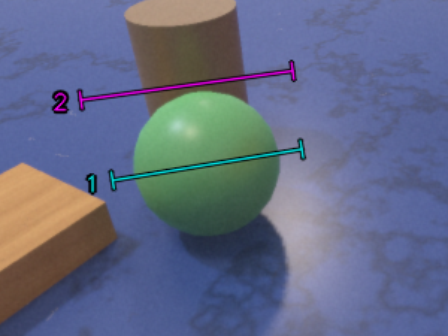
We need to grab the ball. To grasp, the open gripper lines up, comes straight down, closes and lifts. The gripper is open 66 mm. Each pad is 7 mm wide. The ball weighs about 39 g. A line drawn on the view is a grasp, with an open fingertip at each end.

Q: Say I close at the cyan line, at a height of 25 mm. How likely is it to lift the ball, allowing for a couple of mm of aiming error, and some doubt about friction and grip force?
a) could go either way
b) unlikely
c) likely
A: c
